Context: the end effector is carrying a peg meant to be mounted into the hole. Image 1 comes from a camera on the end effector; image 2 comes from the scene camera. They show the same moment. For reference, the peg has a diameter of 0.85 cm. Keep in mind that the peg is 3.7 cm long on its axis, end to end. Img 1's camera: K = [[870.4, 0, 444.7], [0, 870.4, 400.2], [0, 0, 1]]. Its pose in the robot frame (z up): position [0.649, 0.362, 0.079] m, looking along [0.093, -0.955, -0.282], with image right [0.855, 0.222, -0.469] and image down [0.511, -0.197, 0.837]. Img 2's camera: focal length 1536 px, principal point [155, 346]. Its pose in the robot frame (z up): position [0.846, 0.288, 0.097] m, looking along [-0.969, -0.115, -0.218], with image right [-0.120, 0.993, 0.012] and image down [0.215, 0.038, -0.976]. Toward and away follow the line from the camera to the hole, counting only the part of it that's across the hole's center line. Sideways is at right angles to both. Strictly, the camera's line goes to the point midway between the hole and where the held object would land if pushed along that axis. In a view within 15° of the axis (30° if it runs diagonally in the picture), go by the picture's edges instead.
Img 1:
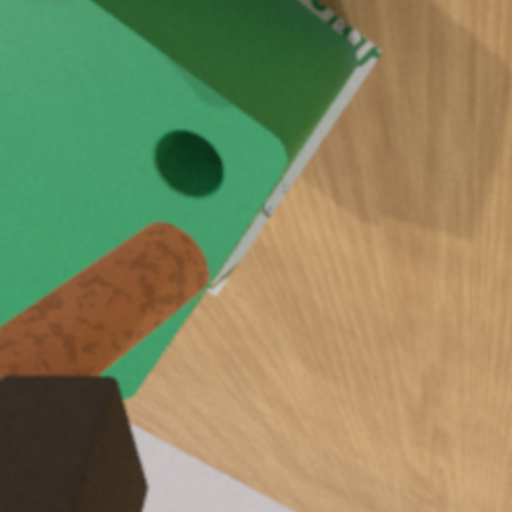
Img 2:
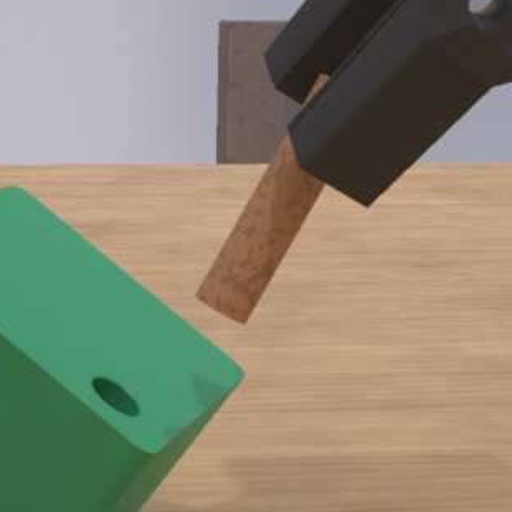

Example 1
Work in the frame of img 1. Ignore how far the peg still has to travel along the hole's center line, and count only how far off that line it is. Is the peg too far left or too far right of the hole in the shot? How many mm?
Right, 5.4 mm
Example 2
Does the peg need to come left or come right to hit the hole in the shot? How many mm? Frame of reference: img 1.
Left, 5.4 mm
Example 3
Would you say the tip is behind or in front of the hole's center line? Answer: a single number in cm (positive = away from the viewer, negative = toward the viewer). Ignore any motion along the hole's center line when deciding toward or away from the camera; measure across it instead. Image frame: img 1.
-0.61
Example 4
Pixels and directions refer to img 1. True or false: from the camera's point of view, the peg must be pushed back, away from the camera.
True
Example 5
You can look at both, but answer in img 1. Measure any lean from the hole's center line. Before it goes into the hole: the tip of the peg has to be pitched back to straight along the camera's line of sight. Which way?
Away from the lens
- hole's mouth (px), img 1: [188, 165]
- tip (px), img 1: [174, 259]
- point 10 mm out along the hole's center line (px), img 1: [156, 200]
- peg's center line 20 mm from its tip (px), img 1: [34, 364]
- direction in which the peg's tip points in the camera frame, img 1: [0.40, -0.58, 0.70]
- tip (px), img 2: [219, 309]
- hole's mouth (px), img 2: [116, 396]
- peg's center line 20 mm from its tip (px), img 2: [288, 189]
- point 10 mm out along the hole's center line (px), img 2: [152, 347]
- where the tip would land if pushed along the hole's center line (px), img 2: [130, 427]
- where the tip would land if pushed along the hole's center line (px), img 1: [249, 164]
